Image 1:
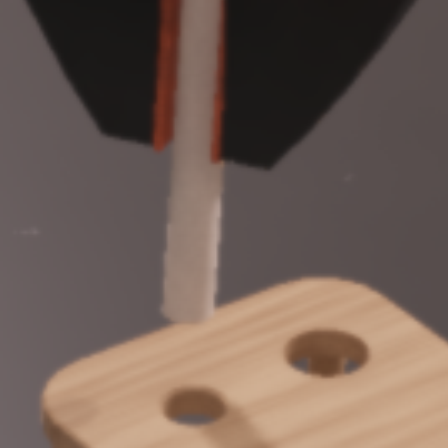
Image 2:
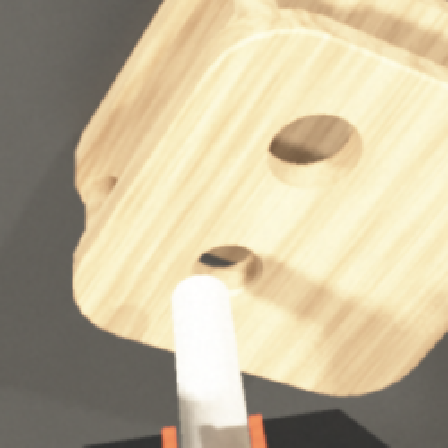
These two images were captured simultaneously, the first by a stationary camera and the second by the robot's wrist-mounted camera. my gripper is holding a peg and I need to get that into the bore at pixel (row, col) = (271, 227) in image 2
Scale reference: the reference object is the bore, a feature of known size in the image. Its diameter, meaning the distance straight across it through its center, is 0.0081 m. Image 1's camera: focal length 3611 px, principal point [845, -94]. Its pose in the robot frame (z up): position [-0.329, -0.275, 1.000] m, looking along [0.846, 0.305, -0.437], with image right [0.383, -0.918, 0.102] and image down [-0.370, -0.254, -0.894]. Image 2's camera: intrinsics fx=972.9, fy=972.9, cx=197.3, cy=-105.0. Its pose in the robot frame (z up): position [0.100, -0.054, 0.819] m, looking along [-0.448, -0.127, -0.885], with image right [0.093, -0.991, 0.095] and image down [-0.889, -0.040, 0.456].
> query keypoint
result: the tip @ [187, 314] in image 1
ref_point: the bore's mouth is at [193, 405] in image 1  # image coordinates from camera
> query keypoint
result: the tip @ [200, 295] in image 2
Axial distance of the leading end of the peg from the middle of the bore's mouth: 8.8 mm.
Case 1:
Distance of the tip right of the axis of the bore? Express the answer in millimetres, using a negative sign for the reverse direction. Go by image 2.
-3.5
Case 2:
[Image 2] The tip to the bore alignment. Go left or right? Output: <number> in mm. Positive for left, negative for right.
-3.5
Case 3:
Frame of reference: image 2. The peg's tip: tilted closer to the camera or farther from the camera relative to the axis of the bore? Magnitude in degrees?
Farther, 7°
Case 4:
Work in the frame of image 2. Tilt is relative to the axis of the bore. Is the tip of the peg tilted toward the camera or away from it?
away
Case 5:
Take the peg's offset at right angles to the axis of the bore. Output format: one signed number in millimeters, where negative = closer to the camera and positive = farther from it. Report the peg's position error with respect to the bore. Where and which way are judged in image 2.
-6.8
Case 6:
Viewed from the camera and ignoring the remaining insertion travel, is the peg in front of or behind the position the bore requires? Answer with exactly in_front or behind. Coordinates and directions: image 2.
in_front
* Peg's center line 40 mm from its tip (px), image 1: [206, 25]
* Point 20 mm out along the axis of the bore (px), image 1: [197, 272]
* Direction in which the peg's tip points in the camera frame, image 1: [-0.12, 0.94, 0.33]
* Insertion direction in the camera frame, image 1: [-0.10, 0.89, 0.44]
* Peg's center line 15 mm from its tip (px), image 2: [212, 408]
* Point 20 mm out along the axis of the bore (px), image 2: [250, 421]
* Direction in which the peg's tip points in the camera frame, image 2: [-0.08, -0.35, 0.93]
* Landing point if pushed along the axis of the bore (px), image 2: [193, 236]
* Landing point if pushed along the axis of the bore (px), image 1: [186, 372]
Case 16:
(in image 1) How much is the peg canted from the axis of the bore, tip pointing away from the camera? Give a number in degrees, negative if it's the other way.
-6
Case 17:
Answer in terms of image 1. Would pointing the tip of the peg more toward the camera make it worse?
Yes
